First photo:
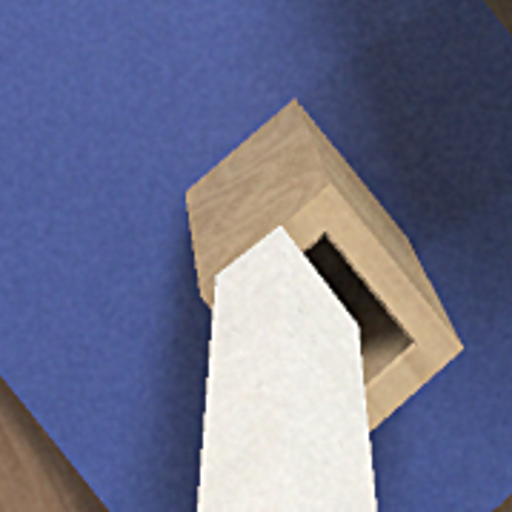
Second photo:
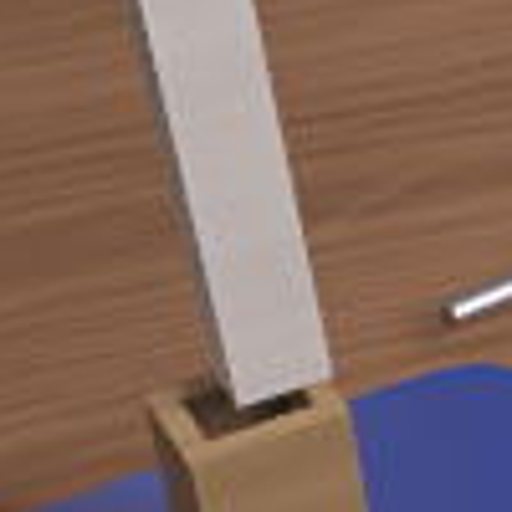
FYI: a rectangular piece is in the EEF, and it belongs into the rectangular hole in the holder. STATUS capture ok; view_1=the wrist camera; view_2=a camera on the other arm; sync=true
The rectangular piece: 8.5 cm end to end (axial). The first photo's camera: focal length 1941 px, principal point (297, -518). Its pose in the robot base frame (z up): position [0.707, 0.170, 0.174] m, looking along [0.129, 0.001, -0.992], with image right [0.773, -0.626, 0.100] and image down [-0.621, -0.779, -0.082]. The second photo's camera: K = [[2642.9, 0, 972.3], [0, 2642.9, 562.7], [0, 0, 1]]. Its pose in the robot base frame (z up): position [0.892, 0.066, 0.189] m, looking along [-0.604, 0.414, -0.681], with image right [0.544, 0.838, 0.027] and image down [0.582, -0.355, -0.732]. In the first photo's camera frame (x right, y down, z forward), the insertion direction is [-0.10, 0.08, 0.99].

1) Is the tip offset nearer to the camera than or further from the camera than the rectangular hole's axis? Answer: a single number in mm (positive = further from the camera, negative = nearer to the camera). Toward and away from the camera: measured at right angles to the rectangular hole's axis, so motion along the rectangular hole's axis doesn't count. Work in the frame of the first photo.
-3

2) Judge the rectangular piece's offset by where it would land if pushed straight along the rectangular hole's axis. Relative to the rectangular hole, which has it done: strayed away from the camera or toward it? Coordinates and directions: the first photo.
toward

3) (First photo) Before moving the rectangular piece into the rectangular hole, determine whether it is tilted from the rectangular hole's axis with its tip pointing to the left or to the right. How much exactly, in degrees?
right, 6 degrees

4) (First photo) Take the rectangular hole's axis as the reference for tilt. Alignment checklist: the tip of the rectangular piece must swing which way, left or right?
left

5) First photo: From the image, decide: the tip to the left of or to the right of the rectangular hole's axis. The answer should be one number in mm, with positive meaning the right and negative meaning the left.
-3

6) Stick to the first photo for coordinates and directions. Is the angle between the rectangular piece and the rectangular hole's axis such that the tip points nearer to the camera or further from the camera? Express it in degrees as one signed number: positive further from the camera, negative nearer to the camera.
-2

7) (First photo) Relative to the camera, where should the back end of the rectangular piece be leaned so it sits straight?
Toward the camera
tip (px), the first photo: (287, 300)
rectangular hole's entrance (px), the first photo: (332, 322)
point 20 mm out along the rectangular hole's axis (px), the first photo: (368, 428)
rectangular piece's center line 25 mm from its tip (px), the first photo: (289, 463)
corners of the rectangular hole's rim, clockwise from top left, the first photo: (251, 299), (325, 235), (413, 344), (340, 409)
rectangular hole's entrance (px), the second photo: (246, 401)
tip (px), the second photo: (275, 376)
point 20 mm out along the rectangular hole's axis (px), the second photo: (211, 234)
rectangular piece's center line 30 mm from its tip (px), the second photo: (211, 102)
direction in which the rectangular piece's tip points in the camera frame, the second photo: [0.03, 0.79, 0.61]
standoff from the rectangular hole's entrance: 0 mm
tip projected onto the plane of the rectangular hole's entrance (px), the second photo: (275, 380)
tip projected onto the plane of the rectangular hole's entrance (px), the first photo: (286, 298)
